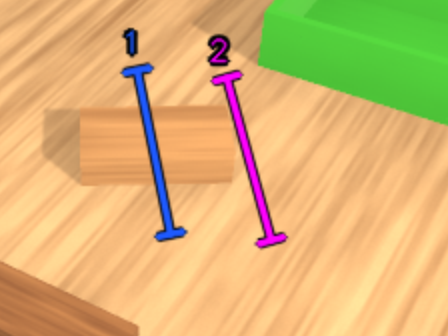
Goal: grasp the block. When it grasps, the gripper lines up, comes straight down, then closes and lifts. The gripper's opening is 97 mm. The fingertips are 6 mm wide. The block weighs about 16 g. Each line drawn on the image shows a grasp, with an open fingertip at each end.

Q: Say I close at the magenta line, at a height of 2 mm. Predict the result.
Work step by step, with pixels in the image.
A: Open fingertips: (226, 77) and (271, 240)
Way in: clear.
Between the pads: nothing. They close 4 mm to the side of it.
Answer: The fingers miss it, and close on air.
